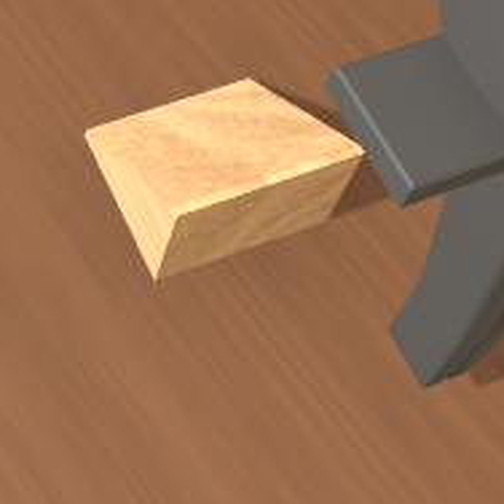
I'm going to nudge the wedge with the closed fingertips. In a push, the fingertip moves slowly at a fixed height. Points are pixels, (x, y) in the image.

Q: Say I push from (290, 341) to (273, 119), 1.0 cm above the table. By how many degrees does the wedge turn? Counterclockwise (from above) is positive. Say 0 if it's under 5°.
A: 42
